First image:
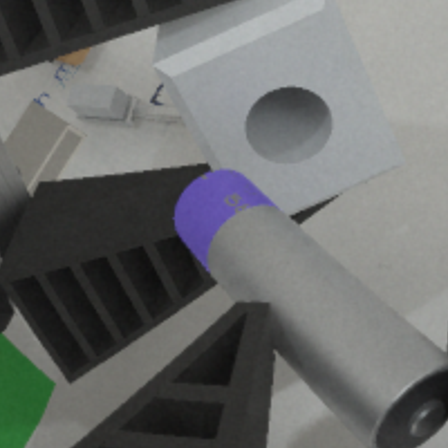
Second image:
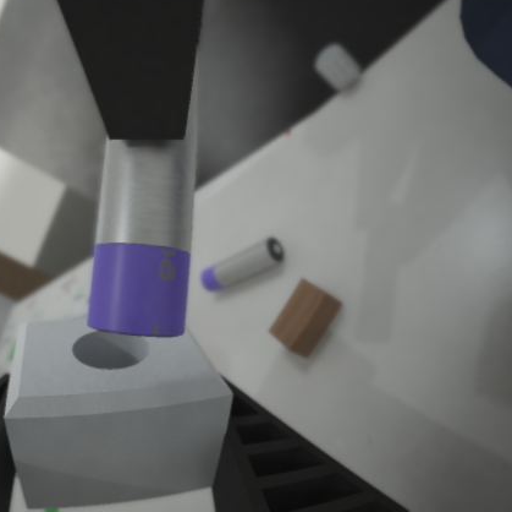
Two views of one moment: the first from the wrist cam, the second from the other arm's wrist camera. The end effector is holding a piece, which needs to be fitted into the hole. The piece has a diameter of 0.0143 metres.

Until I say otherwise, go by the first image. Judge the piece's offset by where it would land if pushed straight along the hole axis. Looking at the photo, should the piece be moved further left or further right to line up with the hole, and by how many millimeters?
Further right, 14.0 mm
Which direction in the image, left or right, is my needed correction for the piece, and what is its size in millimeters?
Right, 14.0 mm
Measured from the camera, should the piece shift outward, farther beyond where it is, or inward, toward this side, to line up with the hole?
Inward
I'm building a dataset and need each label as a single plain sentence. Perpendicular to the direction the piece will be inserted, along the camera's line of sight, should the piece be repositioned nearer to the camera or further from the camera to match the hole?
It should be repositioned nearer to the camera.
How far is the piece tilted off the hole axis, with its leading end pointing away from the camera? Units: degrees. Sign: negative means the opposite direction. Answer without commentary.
-2
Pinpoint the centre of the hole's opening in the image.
x=289, y=126
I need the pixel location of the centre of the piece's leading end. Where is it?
x=214, y=207
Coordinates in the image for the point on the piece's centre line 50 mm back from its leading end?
x=422, y=414
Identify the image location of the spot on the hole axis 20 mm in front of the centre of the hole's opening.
x=305, y=190
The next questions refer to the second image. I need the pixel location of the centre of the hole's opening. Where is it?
x=111, y=347
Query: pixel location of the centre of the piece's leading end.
x=135, y=331
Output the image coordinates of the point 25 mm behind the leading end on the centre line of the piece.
x=149, y=166
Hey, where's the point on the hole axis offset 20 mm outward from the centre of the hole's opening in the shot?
x=109, y=248
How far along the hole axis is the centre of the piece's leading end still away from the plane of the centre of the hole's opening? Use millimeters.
11.9 mm
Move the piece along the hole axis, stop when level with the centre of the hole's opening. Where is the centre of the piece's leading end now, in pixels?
x=134, y=395
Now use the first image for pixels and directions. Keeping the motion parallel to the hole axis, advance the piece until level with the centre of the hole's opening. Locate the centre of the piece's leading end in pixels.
x=212, y=169
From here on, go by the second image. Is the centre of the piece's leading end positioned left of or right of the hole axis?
right
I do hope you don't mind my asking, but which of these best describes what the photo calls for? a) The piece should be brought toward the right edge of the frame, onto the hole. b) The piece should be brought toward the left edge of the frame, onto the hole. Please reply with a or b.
b
